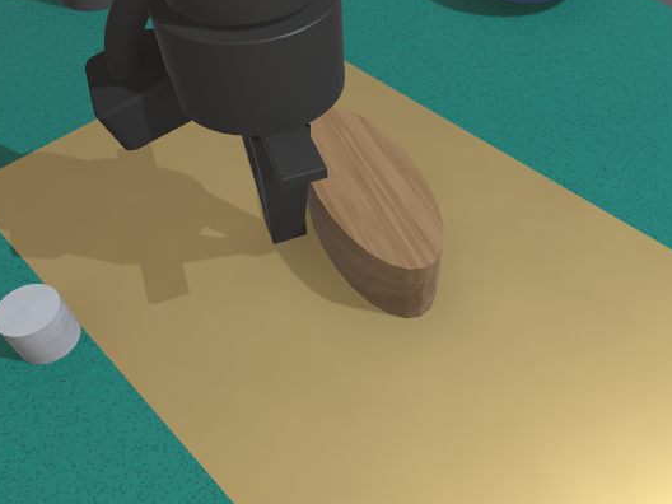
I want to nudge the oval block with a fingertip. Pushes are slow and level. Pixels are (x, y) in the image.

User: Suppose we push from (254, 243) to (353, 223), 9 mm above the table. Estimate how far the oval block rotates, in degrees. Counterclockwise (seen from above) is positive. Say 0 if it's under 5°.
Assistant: 0
